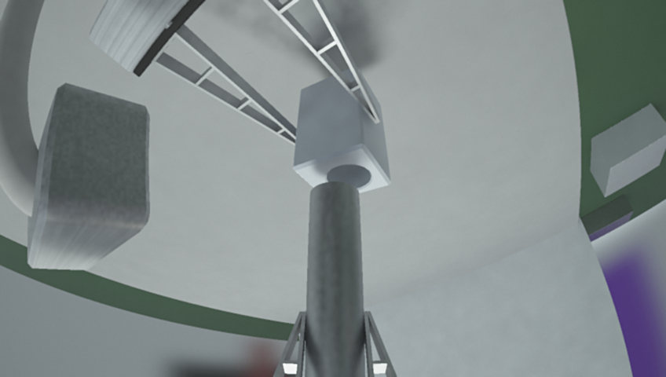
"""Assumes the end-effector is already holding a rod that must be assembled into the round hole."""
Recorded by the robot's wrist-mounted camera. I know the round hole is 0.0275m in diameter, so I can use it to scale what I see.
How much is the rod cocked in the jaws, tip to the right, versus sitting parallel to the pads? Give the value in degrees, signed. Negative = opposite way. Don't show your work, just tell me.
0
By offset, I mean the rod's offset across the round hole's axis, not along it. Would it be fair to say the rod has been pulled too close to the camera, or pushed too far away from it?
pulled
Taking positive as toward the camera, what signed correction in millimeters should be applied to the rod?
-11.0 mm
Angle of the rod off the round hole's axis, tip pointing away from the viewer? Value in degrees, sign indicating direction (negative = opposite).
-1
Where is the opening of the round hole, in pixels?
(349, 178)
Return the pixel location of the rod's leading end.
(334, 194)
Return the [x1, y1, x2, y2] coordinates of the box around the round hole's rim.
[326, 165, 371, 190]
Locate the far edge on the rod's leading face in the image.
(335, 206)
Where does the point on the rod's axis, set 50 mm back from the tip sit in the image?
(334, 283)
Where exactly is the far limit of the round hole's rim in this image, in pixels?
(348, 190)
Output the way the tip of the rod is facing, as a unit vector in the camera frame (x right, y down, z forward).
[0.00, -0.85, 0.52]
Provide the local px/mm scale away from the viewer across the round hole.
0.9
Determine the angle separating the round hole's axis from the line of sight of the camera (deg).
56°
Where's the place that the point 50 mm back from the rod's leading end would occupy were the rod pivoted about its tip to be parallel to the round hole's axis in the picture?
(334, 282)
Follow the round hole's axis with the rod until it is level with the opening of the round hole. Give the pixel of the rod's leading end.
(334, 168)
